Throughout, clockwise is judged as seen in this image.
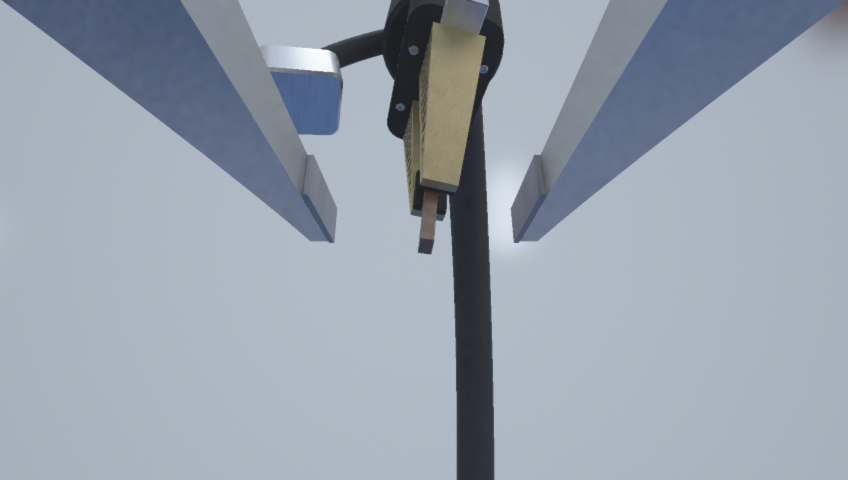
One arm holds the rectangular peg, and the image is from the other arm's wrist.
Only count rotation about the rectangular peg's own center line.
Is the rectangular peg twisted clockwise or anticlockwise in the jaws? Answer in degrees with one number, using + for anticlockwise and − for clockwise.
8
